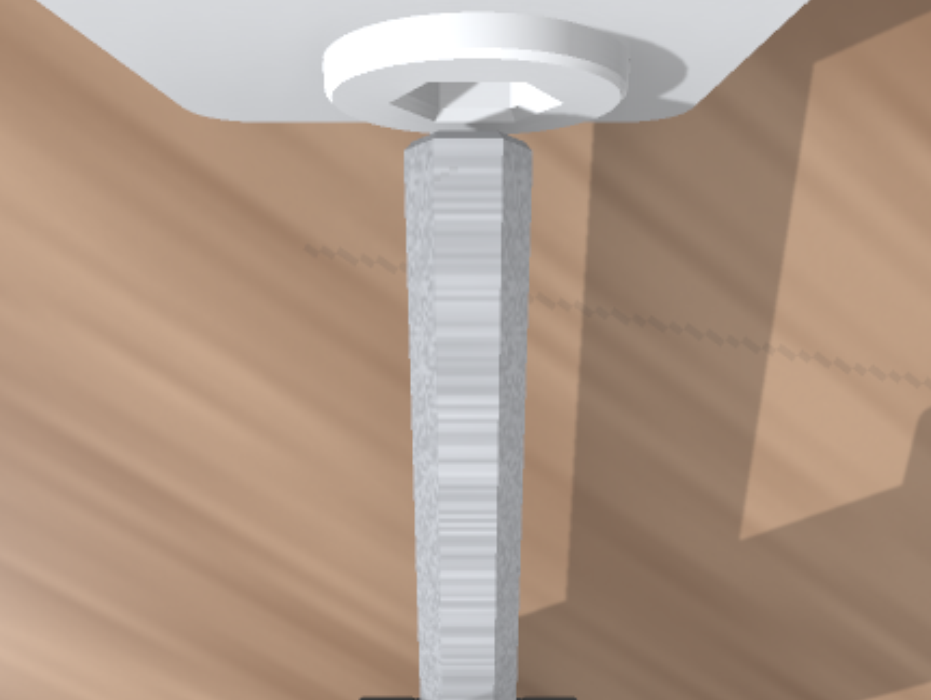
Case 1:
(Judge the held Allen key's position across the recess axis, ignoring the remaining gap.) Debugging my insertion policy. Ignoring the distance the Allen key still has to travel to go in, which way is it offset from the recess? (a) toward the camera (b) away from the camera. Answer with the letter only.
b
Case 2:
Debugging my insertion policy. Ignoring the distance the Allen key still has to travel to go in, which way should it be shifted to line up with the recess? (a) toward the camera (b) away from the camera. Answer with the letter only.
a
